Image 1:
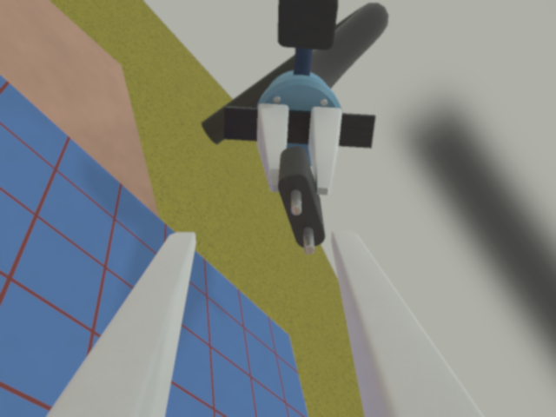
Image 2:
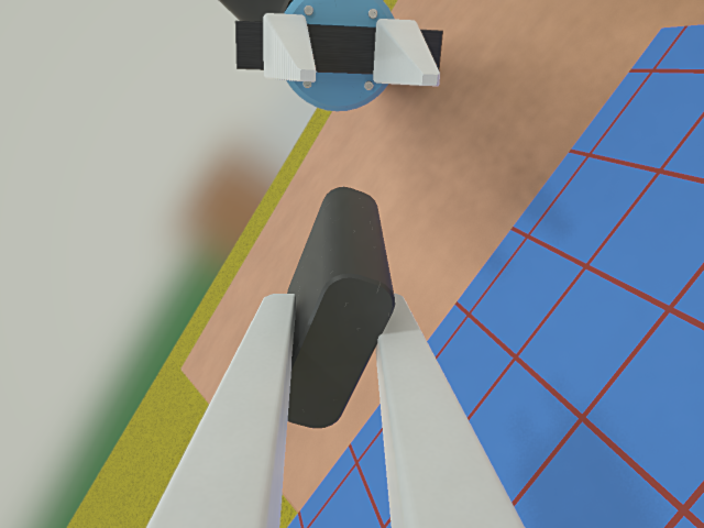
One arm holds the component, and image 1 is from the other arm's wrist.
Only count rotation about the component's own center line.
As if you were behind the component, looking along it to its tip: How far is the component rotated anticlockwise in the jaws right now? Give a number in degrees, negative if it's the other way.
-21
